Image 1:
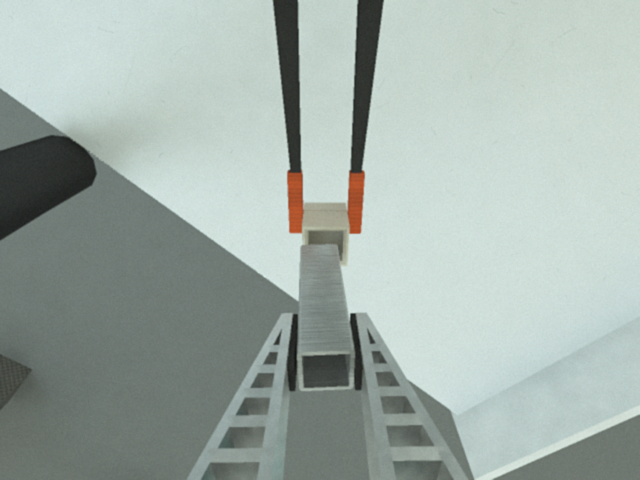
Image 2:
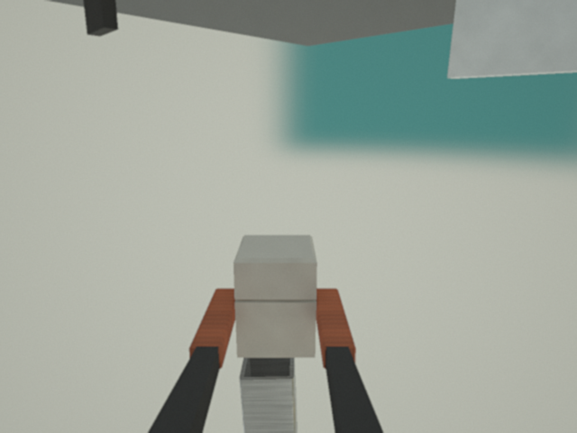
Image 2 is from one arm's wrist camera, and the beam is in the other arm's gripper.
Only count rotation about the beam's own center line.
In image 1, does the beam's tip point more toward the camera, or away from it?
away
